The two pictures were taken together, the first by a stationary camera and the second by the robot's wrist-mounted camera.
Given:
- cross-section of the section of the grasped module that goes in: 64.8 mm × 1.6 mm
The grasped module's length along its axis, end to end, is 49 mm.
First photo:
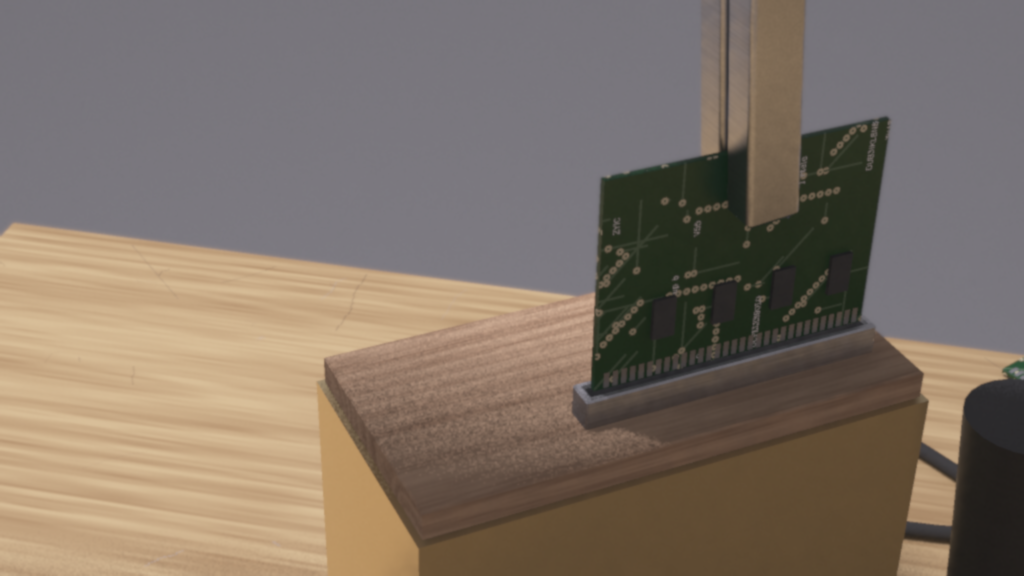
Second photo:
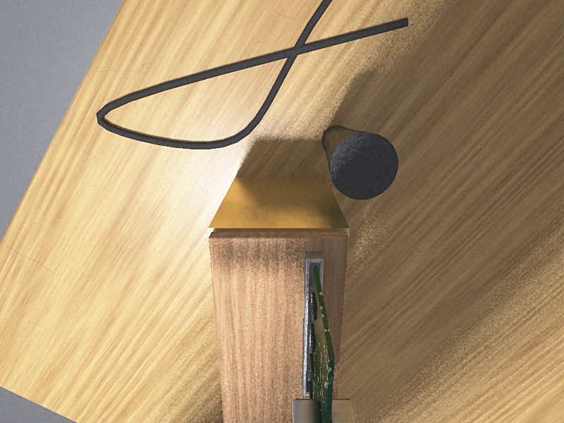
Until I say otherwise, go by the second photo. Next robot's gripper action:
It's lined up and straight, so slide it straight in.
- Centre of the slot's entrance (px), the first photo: (728, 354)
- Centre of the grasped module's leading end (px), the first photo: (729, 353)
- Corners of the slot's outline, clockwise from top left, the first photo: (584, 387), (856, 315), (864, 322), (591, 395)
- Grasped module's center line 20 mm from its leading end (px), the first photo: (737, 273)
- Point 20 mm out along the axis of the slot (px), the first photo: (737, 273)
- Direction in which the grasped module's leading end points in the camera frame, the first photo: [-0.01, 0.84, 0.54]
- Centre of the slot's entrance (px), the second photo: (312, 333)
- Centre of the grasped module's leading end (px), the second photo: (312, 333)
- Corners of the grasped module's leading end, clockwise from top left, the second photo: (313, 268), (317, 268), (312, 389), (308, 389)
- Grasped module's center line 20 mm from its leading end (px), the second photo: (317, 370)
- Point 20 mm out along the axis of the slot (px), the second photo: (316, 370)
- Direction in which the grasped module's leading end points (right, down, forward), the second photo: [0.00, -0.35, 0.94]
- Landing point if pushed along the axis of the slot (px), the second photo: (312, 333)
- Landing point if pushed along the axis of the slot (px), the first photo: (729, 354)

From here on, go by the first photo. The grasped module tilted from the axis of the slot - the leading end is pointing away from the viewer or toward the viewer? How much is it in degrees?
0°
